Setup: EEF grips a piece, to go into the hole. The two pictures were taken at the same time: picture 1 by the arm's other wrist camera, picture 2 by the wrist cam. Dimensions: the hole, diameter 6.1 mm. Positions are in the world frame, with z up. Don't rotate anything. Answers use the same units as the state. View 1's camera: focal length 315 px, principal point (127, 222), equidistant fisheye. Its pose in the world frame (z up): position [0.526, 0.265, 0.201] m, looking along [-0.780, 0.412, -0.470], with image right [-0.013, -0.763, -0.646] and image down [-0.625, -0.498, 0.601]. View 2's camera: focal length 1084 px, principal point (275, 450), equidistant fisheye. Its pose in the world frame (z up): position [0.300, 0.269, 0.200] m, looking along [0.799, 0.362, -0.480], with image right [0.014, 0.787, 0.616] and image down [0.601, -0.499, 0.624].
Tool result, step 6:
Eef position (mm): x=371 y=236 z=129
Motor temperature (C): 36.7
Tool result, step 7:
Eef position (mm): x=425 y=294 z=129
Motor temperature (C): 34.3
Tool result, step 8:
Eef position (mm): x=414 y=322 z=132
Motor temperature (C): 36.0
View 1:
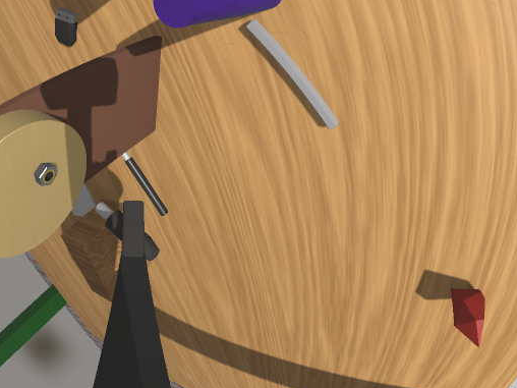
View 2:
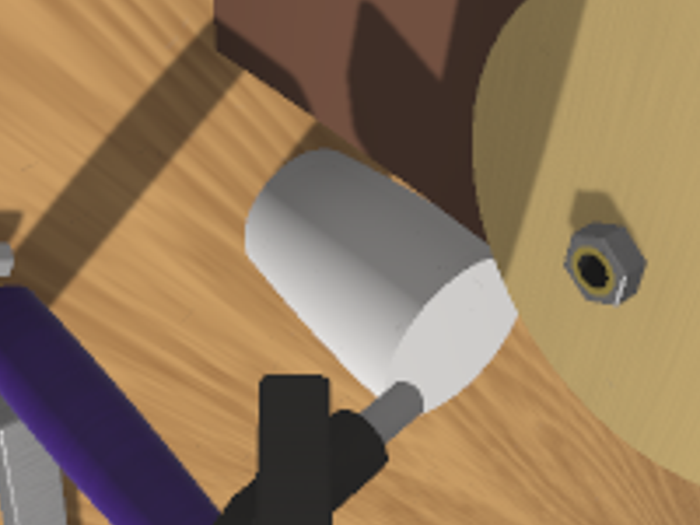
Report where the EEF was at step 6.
x=371 y=236 z=129
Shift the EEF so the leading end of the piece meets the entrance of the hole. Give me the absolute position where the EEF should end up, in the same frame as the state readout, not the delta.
x=412 y=360 z=132
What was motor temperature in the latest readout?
36.0 C
